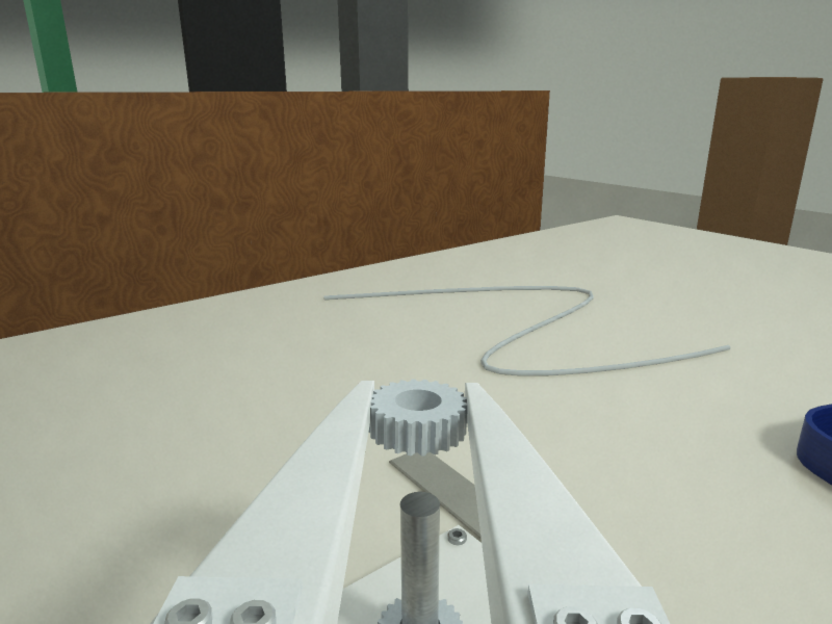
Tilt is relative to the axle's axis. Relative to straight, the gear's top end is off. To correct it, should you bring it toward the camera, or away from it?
toward

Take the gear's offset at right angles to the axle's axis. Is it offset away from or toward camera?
Away
